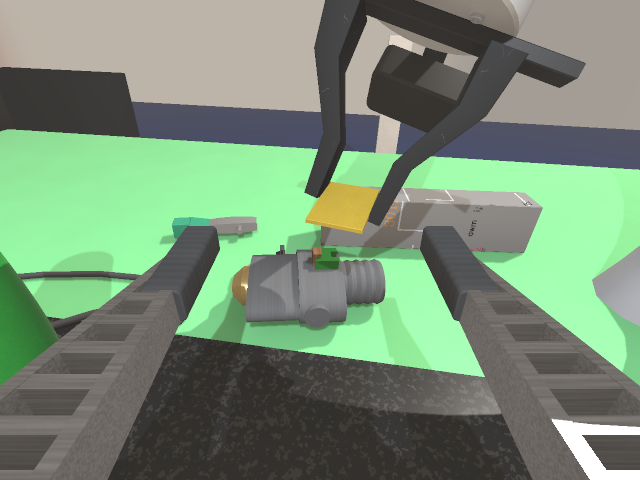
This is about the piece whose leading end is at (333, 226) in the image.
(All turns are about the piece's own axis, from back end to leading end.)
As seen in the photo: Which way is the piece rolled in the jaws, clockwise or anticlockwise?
anticlockwise

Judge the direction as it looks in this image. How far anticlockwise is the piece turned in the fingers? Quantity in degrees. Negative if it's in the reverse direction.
16

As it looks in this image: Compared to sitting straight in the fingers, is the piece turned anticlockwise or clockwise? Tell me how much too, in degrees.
anticlockwise, 16 degrees

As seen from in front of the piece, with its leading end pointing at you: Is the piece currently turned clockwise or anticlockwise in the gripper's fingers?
anticlockwise
